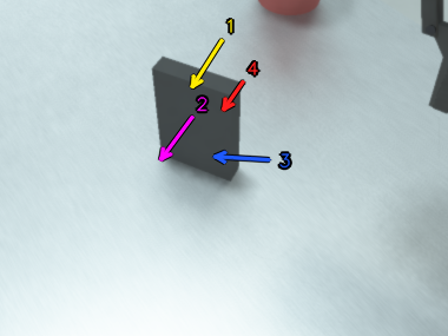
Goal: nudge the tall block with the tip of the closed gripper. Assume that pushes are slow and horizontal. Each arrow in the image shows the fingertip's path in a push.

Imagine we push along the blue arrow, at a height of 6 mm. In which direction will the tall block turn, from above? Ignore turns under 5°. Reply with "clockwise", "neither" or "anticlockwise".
clockwise
